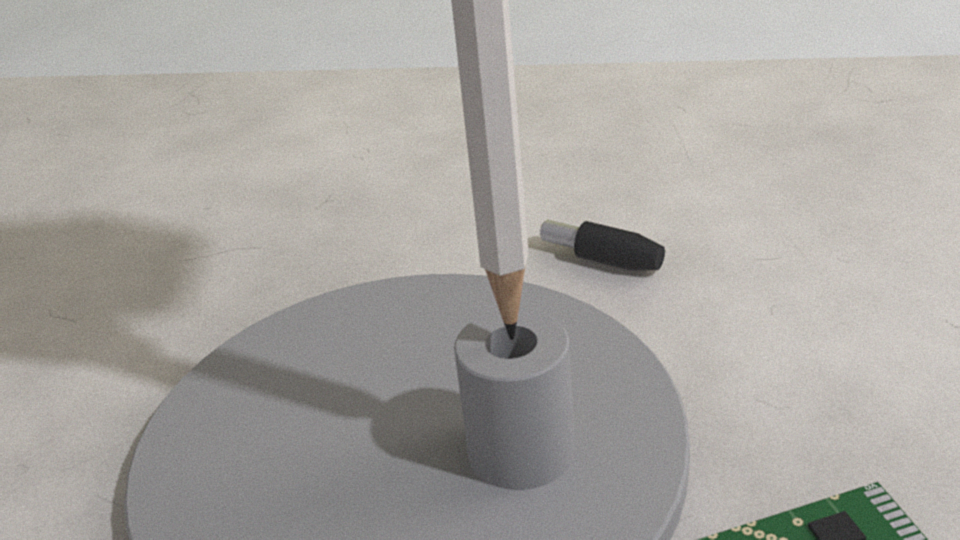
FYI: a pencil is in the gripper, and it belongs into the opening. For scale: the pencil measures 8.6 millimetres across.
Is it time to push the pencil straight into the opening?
Yes. It's lined up and straight, so push it straight in.

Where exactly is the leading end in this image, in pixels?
(511, 338)

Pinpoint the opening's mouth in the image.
(511, 342)

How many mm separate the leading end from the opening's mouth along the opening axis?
1 mm

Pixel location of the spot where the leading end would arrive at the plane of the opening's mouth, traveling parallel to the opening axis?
(512, 343)

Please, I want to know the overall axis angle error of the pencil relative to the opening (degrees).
0
